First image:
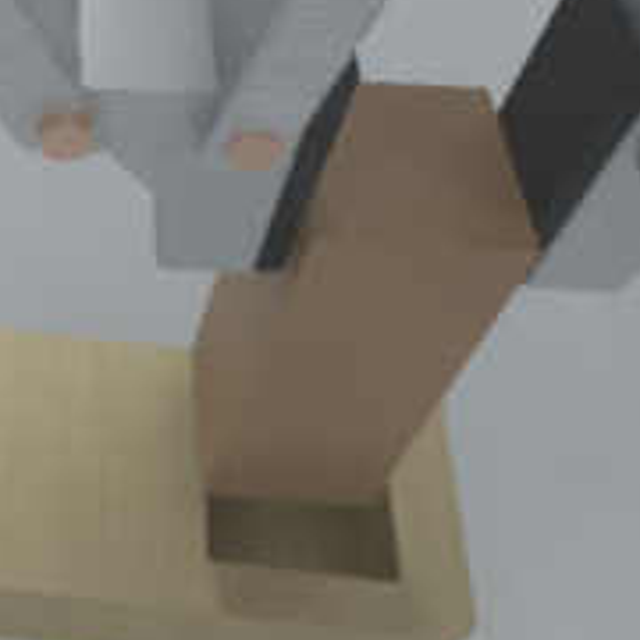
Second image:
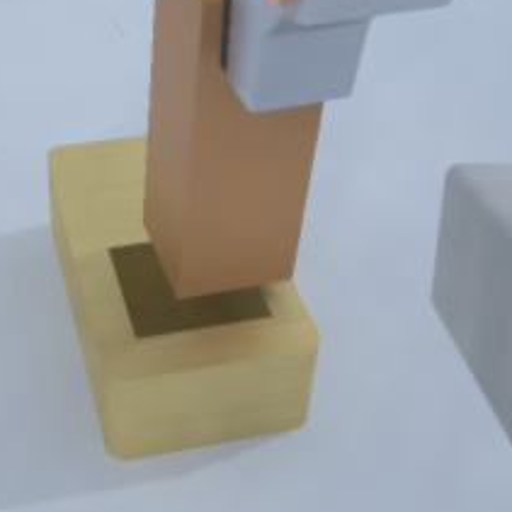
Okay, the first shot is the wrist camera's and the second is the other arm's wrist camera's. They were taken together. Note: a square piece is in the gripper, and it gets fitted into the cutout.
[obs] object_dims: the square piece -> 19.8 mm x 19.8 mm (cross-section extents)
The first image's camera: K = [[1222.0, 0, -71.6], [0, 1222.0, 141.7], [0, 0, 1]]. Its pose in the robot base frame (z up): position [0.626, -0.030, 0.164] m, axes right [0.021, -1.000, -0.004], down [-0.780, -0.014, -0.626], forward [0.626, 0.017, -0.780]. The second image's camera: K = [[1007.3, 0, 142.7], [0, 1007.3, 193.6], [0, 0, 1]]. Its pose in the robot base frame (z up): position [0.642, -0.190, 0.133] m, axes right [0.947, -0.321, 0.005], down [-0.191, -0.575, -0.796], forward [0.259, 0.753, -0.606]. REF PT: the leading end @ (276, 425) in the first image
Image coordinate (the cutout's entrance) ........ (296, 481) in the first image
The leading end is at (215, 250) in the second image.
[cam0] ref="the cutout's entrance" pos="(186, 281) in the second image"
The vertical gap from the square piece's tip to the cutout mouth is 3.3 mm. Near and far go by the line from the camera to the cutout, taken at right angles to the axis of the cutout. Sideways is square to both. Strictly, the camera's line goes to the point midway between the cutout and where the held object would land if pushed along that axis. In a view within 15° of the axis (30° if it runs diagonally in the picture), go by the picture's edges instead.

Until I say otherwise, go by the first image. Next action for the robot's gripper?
Tilt the square piece's upper end 2° toward the viewer, pivoting on its leading end. Twist it 3° clockwise, as seen from its upper end. Shift the square piece 5.2 mm to the right and 3.7 mm toward the viewer. Then slide it straight in.
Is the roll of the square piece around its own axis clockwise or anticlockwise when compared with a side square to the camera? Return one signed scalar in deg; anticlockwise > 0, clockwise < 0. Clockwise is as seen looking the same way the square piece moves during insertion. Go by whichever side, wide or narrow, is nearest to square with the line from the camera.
28
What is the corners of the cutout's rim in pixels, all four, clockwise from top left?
(203, 389), (380, 408), (400, 583), (206, 560)
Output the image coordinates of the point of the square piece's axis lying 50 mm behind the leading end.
(398, 172)
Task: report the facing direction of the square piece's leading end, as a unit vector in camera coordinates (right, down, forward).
[-0.02, 0.65, 0.76]
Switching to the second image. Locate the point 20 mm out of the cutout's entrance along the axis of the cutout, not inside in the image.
(190, 185)
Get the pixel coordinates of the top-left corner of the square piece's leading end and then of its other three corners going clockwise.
(142, 222), (248, 206), (292, 279), (177, 299)
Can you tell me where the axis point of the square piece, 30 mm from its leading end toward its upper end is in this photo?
(232, 99)
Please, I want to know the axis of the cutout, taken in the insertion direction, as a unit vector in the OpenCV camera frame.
[-0.01, 0.80, 0.61]
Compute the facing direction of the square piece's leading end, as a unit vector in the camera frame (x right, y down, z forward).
[-0.04, 0.79, 0.61]
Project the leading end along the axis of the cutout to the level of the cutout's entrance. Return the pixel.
(214, 264)
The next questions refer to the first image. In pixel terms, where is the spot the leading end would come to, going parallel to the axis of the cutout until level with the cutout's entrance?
(270, 436)
